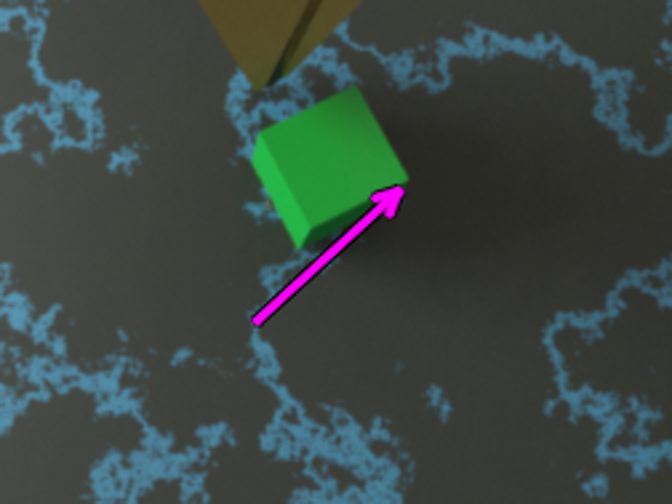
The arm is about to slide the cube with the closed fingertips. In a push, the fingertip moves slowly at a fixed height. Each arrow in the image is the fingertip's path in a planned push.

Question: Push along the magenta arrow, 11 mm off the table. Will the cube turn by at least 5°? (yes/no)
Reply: yes
